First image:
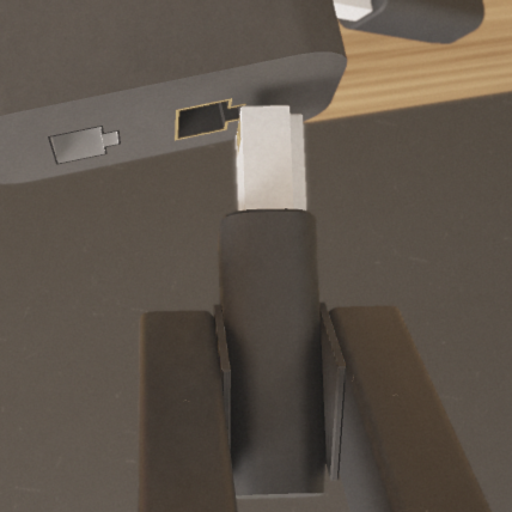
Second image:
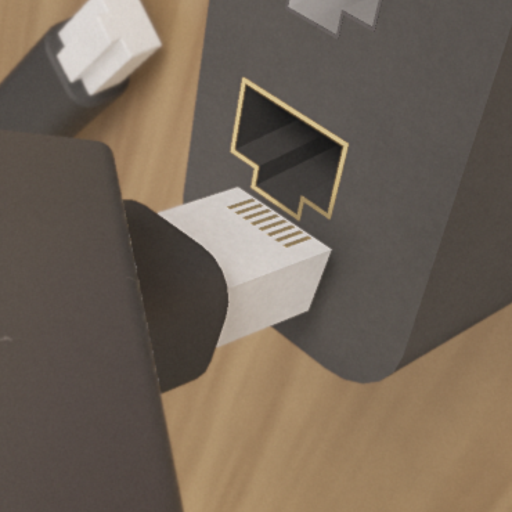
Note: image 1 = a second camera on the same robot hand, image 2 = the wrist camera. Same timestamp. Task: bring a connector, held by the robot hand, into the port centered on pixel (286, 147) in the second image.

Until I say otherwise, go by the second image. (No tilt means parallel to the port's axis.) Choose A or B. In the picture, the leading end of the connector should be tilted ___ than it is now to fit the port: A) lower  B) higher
B
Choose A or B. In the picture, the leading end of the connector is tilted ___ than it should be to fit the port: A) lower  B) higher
A
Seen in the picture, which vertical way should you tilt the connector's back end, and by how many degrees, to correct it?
Down, 6°
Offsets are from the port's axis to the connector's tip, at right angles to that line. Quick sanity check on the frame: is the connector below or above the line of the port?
Below
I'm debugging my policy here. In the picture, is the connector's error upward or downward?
Downward
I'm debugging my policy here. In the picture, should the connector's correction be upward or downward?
Upward
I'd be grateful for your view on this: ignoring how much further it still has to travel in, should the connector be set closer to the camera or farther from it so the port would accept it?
closer
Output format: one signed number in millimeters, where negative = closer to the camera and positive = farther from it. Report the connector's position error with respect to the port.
3.8
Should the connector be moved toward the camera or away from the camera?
toward the camera
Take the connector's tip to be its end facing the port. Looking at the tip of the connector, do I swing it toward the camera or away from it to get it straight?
Toward
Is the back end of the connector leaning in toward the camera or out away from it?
toward
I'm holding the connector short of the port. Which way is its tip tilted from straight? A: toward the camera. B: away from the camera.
B
